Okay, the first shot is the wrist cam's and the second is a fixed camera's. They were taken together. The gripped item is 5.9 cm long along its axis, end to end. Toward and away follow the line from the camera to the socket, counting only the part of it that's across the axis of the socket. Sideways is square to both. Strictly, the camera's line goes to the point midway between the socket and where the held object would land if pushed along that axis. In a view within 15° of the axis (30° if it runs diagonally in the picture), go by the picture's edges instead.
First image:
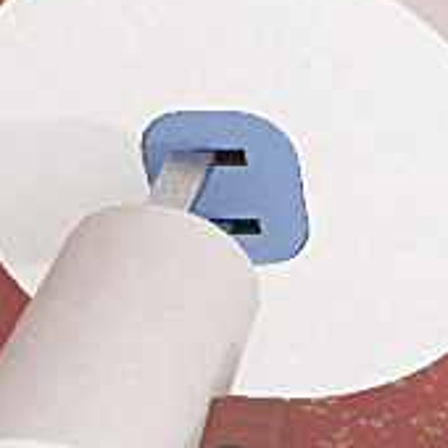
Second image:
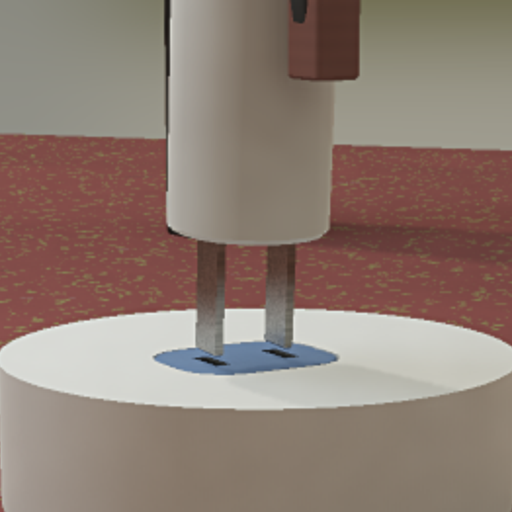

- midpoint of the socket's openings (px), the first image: (227, 193)
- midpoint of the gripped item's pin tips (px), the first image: (204, 190)
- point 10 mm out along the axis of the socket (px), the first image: (214, 234)
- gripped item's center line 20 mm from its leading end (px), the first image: (164, 279)
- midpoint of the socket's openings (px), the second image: (246, 357)
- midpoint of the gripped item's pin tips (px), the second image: (243, 348)
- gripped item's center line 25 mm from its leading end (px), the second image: (248, 191)
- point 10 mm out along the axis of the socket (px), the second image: (246, 295)
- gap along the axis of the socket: 2.0 mm
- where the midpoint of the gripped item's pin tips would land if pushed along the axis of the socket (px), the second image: (243, 361)
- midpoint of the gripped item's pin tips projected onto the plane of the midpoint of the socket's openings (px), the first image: (207, 182)
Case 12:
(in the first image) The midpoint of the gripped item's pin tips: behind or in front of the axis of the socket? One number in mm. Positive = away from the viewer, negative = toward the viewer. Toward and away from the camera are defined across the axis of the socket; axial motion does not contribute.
-0.7
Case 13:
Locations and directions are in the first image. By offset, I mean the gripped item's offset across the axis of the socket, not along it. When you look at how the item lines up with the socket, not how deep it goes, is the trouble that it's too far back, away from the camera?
No
